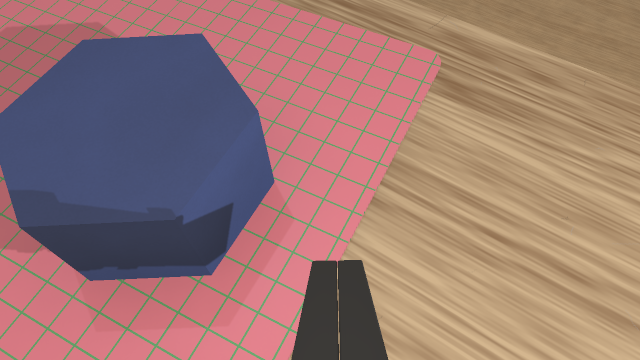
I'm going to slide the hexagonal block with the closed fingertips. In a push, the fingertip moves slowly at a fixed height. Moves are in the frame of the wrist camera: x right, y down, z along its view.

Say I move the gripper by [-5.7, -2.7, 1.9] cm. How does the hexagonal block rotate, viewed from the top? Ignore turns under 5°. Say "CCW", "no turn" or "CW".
CW

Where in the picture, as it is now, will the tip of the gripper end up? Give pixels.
[148, 192]
